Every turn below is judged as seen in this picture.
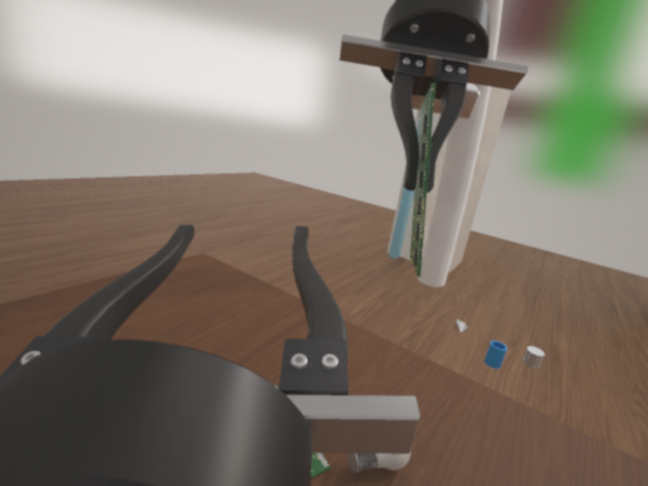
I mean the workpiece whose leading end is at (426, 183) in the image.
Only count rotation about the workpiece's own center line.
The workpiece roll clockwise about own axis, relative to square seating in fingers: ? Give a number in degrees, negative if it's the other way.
-8
